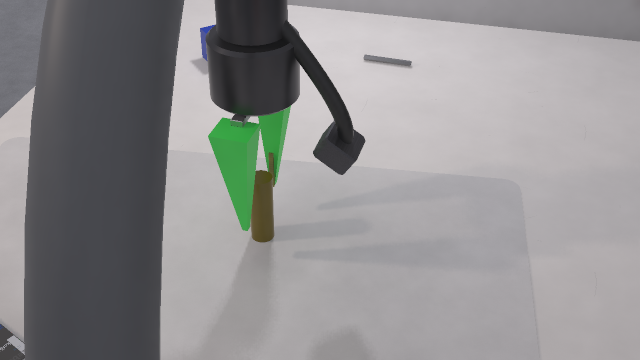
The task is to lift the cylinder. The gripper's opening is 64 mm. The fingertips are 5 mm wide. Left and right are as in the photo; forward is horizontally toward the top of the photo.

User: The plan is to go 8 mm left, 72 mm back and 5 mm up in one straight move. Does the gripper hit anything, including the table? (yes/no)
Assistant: yes
